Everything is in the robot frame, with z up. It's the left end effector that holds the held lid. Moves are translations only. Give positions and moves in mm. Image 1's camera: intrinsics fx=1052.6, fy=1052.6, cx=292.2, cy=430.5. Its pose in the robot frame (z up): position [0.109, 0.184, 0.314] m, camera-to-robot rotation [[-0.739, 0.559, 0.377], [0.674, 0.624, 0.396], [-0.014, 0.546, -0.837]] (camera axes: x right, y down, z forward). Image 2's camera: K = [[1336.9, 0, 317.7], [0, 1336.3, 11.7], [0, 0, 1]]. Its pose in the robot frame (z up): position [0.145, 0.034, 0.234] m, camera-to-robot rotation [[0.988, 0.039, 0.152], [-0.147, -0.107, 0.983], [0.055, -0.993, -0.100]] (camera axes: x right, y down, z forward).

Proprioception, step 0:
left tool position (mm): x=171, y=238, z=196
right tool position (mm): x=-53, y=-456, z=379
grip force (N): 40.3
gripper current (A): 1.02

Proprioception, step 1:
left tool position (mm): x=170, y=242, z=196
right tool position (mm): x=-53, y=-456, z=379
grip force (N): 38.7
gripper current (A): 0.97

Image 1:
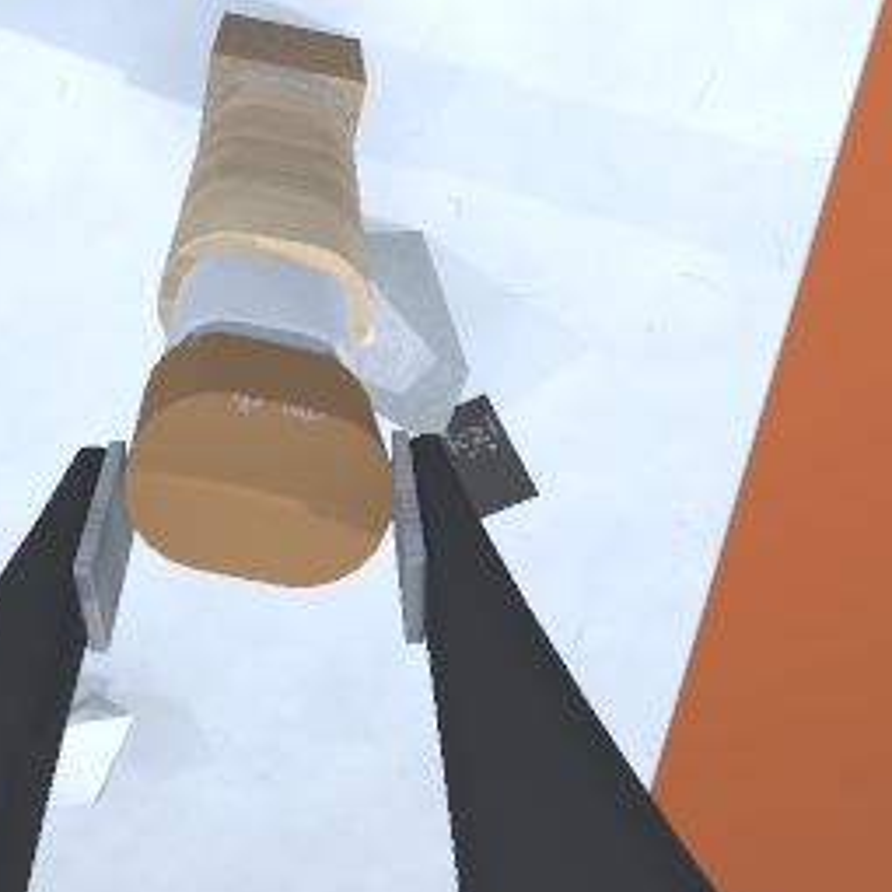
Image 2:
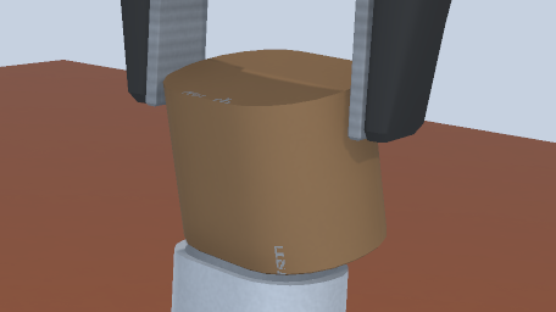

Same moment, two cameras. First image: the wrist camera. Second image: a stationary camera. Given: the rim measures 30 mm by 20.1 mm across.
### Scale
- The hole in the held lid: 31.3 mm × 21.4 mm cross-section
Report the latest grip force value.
38.7 N

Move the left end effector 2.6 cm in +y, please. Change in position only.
x=0, y=26, z=0

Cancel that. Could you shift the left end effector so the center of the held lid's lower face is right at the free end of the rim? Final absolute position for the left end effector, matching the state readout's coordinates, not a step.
x=166, y=238, z=193
